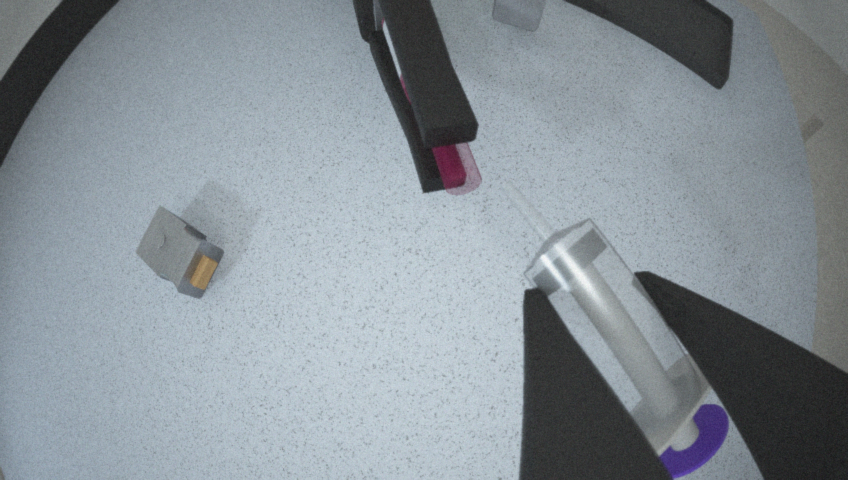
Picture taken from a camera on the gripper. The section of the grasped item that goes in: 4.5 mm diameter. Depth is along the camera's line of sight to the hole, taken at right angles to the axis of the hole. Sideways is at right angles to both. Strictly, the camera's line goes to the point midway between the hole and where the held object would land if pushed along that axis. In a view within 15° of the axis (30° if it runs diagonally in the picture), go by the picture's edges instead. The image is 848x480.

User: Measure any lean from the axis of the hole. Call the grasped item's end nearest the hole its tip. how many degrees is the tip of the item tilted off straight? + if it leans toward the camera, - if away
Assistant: +9°

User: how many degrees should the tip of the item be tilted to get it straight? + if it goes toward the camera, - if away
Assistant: -9°

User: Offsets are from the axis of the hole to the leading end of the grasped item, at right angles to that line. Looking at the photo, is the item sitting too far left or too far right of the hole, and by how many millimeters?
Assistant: Too far right, 11.2 mm

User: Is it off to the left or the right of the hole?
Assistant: right

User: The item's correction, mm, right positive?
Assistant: -11.2 mm

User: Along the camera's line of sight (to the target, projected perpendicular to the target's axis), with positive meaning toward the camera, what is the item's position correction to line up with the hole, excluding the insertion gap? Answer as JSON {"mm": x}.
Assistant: {"mm": -6.4}

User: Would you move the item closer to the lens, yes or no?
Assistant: No

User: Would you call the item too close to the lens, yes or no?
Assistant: Yes

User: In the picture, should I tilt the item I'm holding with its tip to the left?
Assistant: No

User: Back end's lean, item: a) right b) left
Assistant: a

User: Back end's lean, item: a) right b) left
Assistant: a
